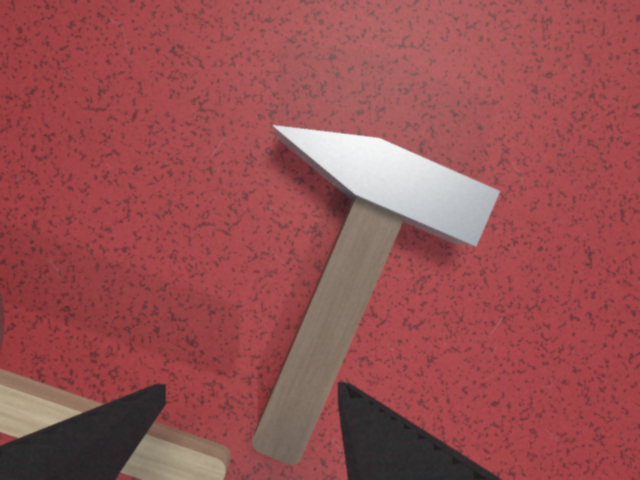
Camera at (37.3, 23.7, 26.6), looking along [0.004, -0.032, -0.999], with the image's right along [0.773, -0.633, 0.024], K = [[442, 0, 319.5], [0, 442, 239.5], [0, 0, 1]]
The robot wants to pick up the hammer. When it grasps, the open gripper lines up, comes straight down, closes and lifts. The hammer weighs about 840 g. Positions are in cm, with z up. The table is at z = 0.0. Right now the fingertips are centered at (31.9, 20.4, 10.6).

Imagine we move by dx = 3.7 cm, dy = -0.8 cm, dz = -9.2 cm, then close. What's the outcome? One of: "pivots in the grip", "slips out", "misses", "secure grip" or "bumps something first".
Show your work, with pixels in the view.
Open fingertips: (277, 303) and (385, 303)
Their height above the table: 1.4 cm
Way in: clear.
The fingers overlap it by 1.0 cm from their tips.
Width at the pads: 3.5 cm
Once gripped, the pads press on it about 25° from head-on.
Weight: about 840 g
Center of mass: (391, 195), 7.0 cm horizontally from the middle of where it's gripped
That's more twist than the pads can resist.
Answer: pivots in the grip
